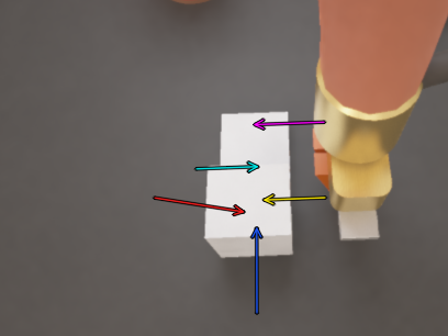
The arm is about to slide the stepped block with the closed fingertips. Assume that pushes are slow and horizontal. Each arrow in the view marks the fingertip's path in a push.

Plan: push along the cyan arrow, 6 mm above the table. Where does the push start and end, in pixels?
From (196, 168) to (257, 166)

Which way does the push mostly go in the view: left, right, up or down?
right

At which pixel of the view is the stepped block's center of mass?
(253, 195)

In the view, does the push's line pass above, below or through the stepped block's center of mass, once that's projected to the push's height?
Above it

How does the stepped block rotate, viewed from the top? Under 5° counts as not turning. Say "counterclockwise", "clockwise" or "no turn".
clockwise
